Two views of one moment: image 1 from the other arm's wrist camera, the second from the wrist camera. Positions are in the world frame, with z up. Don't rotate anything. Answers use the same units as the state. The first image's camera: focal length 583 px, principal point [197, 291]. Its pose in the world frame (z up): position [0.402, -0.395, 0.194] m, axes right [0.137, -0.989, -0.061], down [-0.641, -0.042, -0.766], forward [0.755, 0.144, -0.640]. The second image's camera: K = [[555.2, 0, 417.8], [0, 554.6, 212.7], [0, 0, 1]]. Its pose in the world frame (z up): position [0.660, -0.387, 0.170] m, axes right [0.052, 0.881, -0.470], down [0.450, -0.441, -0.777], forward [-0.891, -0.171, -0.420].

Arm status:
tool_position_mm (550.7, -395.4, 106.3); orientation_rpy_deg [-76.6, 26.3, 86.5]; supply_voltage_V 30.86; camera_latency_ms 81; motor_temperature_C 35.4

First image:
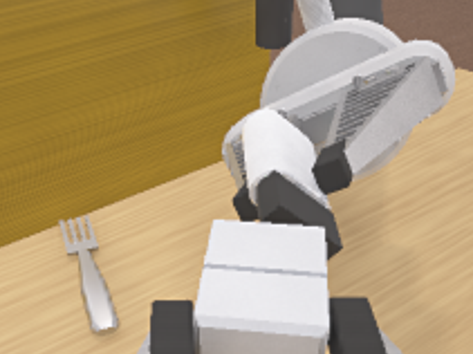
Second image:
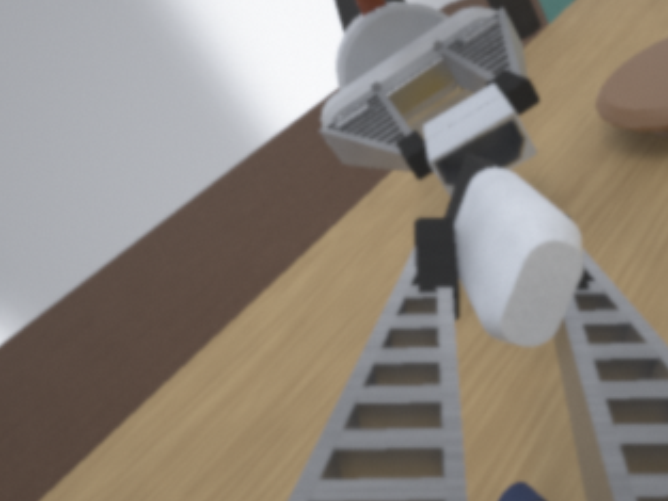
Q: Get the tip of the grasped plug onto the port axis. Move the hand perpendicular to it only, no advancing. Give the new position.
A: (550.6, -387.6, 111.4)

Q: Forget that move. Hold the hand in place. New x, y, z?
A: (550.7, -395.4, 106.3)
